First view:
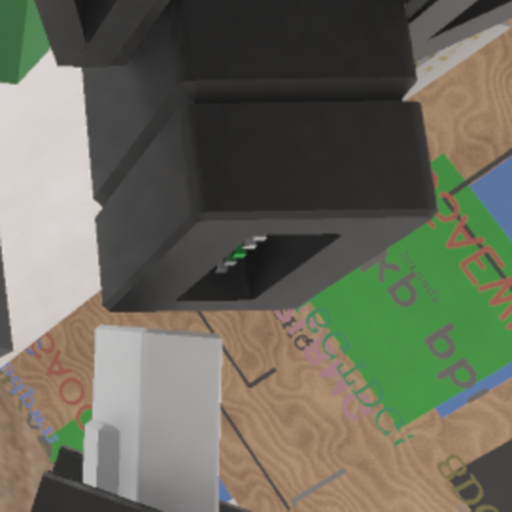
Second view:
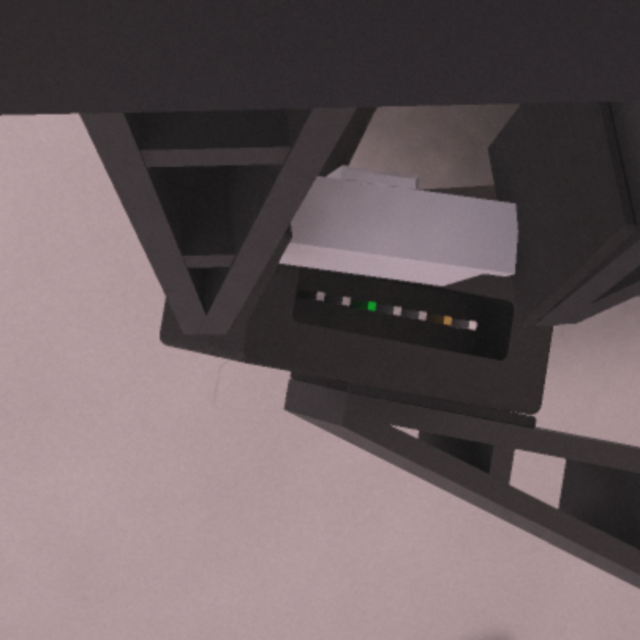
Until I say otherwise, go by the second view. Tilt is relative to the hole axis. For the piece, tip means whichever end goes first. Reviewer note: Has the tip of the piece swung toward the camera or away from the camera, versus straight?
The tip has swung 9.9° away from the camera.
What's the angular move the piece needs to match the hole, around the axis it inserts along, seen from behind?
2.0 degrees clockwise
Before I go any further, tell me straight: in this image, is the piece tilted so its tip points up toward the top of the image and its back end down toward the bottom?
No
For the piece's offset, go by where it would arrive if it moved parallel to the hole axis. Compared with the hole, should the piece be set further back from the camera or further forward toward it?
Further back
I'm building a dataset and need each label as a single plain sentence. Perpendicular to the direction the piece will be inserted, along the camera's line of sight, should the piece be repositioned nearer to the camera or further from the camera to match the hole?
It should be repositioned further from the camera.
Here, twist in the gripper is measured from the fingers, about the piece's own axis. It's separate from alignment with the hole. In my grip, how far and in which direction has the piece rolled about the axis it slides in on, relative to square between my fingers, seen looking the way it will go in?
9.4° clockwise
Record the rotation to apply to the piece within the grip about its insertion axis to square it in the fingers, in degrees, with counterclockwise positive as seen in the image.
+9.4°
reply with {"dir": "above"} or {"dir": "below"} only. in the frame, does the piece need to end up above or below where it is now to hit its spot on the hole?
{"dir": "below"}
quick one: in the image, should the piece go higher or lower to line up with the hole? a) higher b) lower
b
